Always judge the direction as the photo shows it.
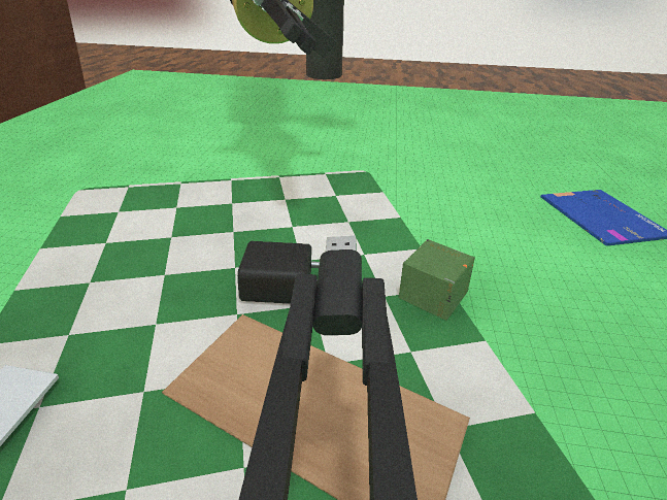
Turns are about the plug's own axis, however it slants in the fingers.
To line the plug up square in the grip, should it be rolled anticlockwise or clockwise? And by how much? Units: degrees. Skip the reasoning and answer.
Clockwise, 8°
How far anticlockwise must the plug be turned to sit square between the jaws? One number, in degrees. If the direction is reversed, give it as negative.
-8
